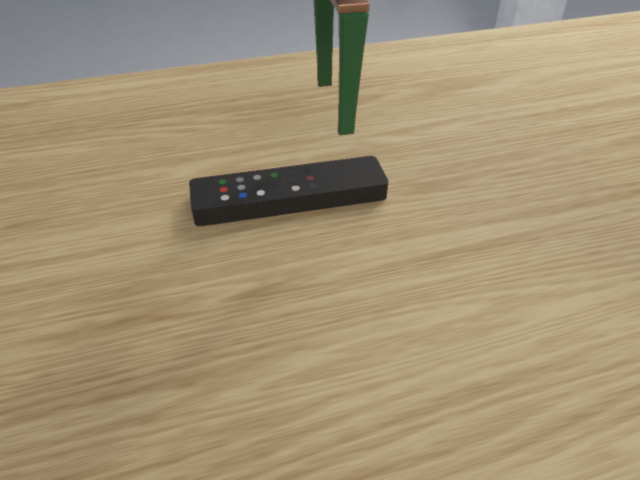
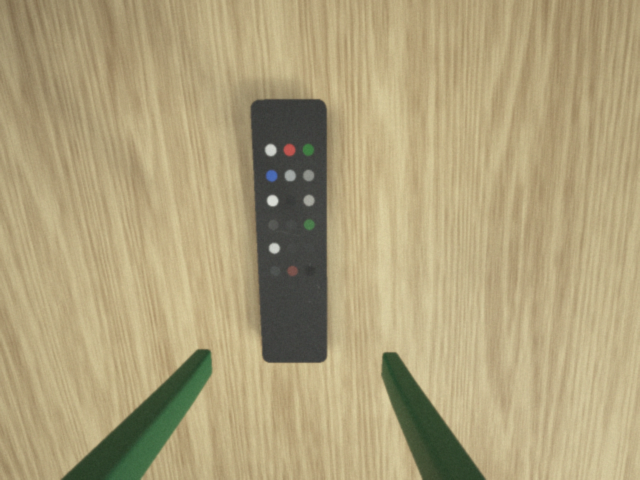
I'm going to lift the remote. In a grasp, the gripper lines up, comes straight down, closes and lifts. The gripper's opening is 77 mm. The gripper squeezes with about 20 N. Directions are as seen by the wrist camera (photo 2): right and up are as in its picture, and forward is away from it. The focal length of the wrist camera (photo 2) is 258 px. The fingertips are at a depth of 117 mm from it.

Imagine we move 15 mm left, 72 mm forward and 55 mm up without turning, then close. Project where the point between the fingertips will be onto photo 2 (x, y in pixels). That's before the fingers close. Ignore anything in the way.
(285, 241)

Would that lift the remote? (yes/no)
yes

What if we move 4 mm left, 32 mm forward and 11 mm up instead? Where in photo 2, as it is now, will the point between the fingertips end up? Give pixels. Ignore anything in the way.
(295, 317)

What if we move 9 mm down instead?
(296, 382)
